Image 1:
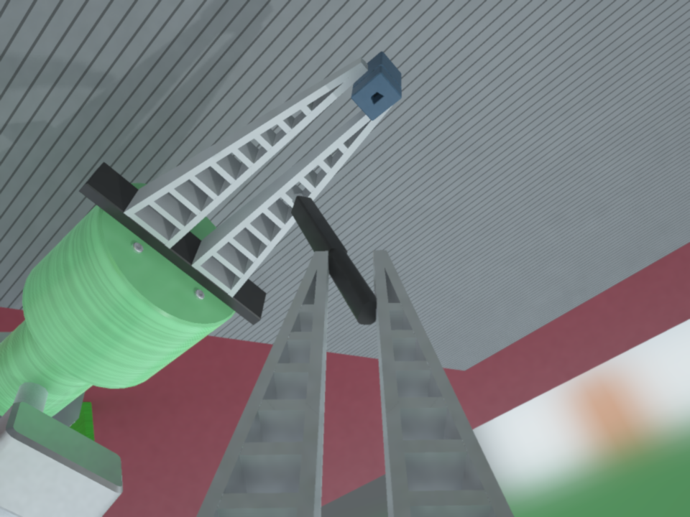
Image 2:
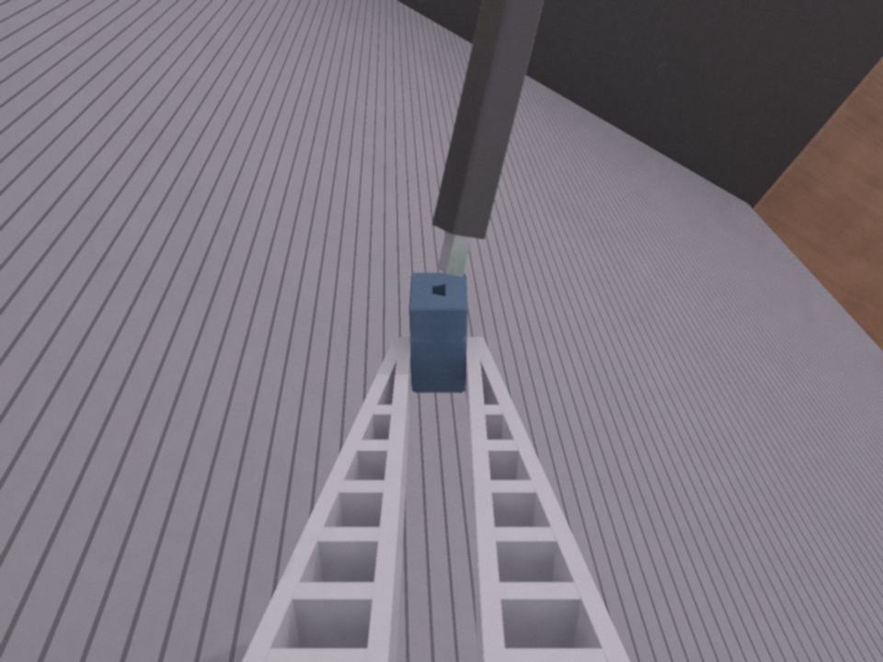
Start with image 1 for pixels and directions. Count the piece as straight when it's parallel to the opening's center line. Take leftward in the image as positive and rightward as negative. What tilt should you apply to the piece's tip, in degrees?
-23°
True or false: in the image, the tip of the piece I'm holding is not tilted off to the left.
False
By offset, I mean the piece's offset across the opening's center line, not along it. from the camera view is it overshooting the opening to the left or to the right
to the left
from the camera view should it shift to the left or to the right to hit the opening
to the right
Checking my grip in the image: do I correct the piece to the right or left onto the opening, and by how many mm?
Right, 21.4 mm
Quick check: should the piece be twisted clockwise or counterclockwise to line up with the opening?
clockwise
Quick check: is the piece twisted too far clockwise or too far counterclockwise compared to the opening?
counterclockwise
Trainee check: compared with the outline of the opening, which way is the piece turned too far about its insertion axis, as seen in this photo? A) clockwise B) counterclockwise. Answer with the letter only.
B
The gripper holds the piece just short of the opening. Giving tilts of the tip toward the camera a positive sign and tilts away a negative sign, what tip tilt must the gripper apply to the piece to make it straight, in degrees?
+9°
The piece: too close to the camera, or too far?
Too far
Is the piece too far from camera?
Yes
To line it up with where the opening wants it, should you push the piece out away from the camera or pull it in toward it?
Pull in
